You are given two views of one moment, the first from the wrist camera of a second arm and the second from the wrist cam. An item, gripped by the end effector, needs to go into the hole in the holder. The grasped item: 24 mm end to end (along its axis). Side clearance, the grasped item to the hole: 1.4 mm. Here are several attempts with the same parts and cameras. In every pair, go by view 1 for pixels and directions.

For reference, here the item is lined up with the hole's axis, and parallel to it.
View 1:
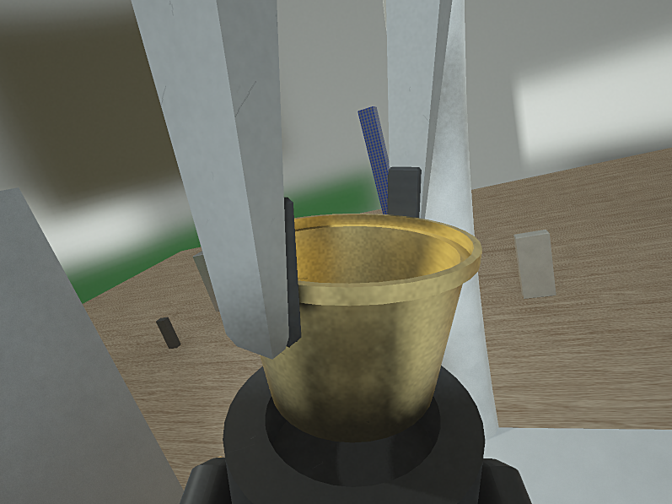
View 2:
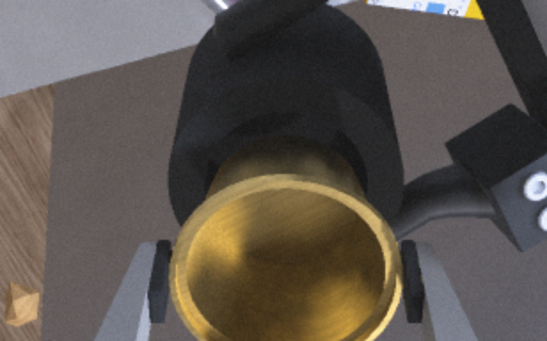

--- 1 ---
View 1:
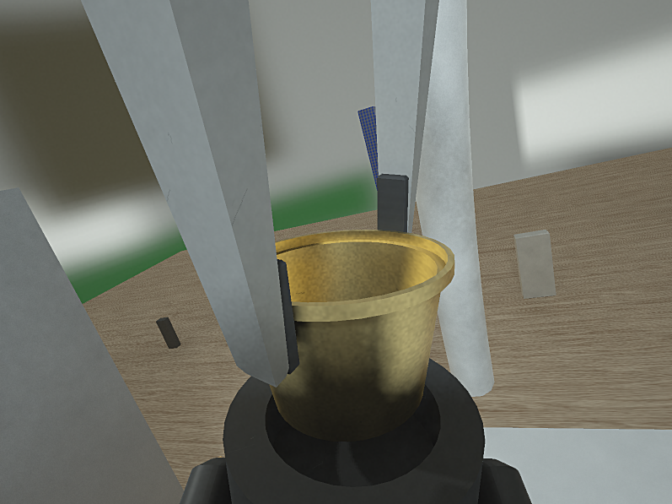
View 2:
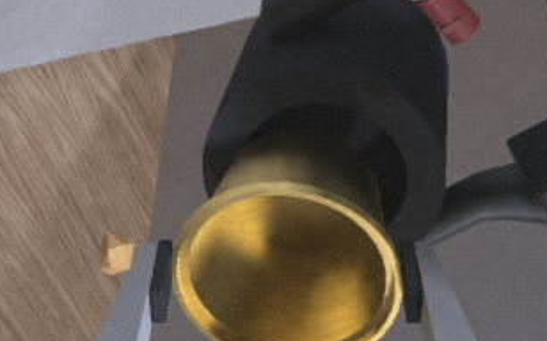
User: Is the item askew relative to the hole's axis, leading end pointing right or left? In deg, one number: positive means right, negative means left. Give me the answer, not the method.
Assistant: 3
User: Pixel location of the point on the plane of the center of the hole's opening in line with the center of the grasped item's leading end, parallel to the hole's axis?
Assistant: (348, 389)

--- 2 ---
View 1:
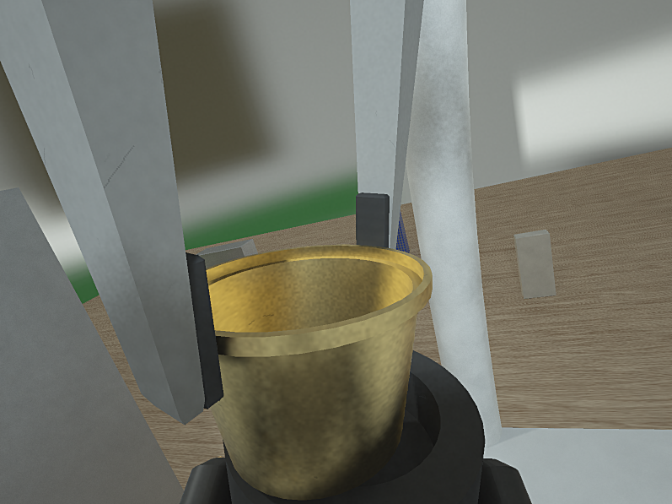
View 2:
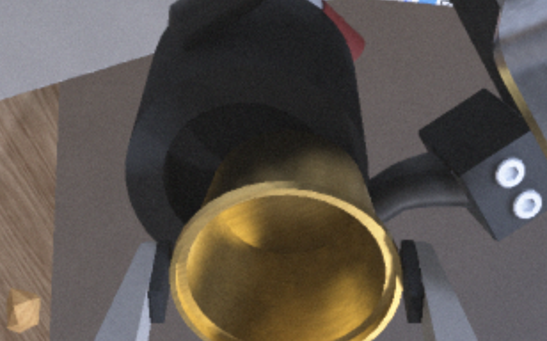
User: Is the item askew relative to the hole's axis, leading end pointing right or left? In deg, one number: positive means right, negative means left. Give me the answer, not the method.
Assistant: 3
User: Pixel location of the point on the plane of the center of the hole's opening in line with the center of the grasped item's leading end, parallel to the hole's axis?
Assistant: (317, 429)

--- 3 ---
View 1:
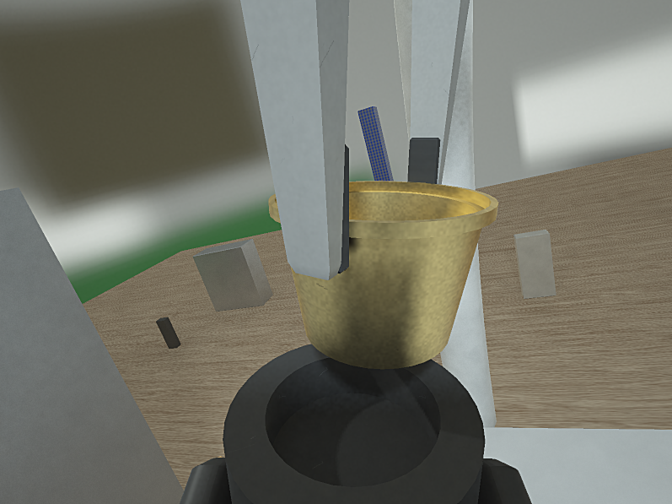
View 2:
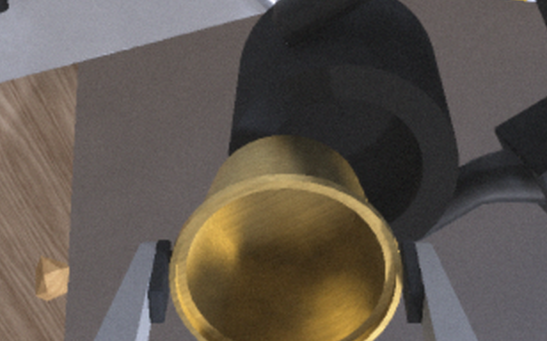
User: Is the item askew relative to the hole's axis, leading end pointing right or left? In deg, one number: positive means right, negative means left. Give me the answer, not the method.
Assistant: -1
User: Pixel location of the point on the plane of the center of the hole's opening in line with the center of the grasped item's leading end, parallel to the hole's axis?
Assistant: (375, 372)

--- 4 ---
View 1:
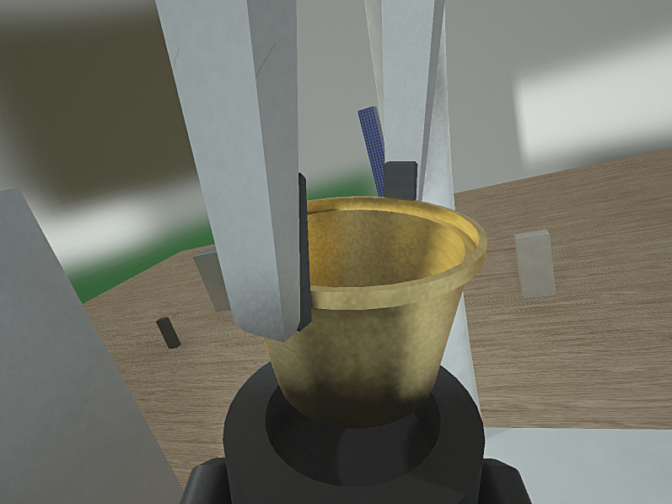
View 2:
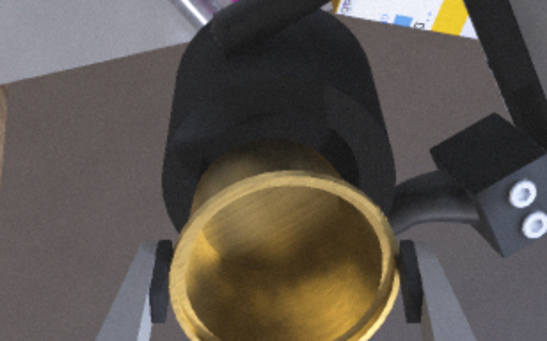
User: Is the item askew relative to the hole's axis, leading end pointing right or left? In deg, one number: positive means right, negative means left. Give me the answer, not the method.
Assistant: 1
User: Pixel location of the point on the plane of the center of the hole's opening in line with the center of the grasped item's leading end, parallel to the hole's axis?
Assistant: (355, 397)

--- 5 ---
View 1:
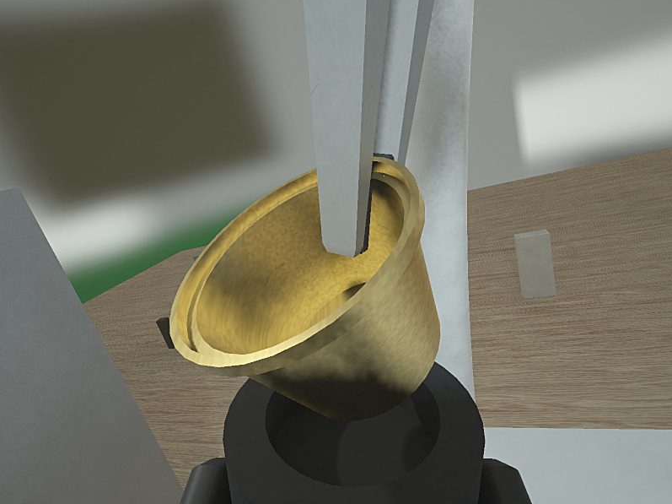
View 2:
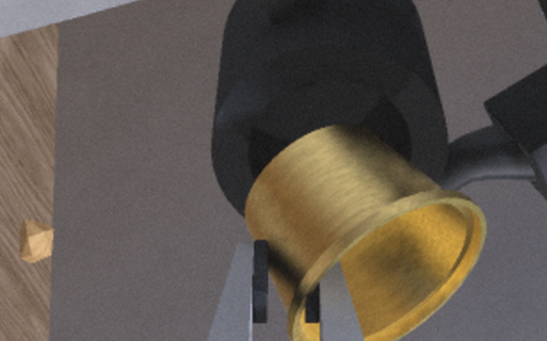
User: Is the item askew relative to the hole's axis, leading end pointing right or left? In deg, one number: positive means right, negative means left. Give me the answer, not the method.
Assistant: 25
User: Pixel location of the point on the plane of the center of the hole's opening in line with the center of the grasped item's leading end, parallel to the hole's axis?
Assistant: (362, 395)
